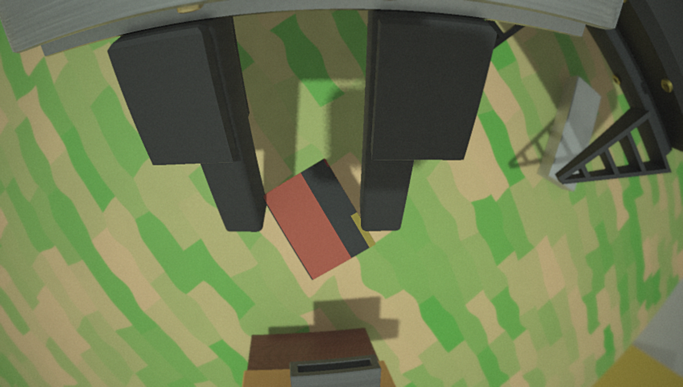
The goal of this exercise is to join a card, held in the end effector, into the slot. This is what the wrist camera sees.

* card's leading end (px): (343, 262)
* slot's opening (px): (334, 365)
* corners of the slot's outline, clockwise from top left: (297, 365), (369, 358), (372, 365), (297, 372)
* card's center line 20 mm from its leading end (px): (312, 209)
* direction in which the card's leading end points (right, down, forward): [0.51, 0.86, 0.02]
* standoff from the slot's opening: 37 mm
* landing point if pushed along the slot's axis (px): (344, 353)
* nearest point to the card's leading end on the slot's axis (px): (333, 270)
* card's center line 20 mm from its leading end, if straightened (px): (343, 201)
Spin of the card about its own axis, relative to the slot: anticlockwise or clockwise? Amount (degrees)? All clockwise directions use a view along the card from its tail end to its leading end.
9° clockwise
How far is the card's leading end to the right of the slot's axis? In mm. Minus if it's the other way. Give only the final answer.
3
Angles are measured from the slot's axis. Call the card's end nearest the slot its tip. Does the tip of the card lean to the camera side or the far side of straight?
It leans to the camera side, by 8°.
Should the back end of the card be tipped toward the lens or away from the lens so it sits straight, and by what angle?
Toward the lens, 8°
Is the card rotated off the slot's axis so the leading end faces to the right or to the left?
right
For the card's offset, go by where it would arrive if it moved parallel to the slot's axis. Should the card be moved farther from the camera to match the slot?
No
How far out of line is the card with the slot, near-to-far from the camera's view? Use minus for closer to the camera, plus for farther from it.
+7 mm
